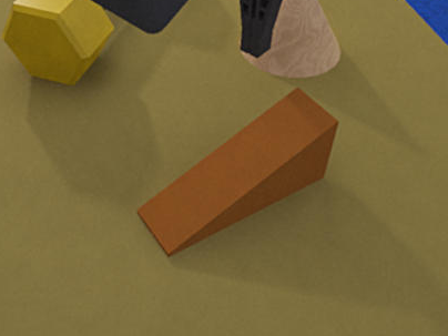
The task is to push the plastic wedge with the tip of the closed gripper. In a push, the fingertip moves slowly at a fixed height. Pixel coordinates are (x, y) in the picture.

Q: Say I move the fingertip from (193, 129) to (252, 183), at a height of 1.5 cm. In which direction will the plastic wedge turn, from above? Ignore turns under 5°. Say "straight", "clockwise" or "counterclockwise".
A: counterclockwise
